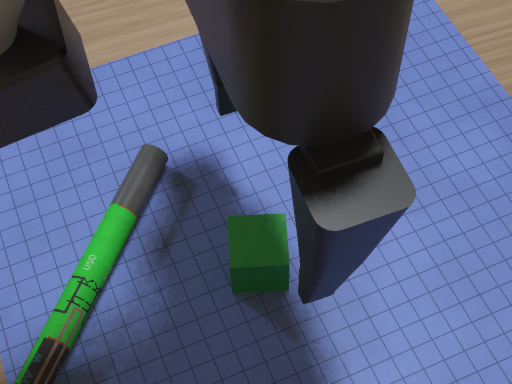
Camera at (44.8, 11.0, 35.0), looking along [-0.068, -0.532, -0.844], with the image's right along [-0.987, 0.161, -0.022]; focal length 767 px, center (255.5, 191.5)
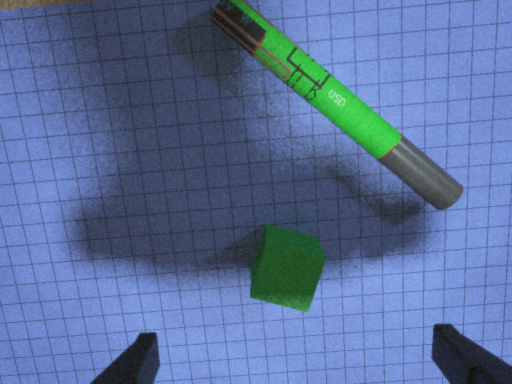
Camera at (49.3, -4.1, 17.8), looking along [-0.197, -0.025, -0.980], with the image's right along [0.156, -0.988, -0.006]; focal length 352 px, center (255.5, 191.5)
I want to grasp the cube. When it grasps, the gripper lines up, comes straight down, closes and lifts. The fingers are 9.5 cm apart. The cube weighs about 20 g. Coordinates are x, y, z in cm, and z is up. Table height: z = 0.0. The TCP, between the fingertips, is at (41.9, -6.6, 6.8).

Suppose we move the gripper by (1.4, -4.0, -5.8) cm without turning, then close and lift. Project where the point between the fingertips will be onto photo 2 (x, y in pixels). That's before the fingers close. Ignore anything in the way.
(366, 261)

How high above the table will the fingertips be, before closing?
1.0 cm

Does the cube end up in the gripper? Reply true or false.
false
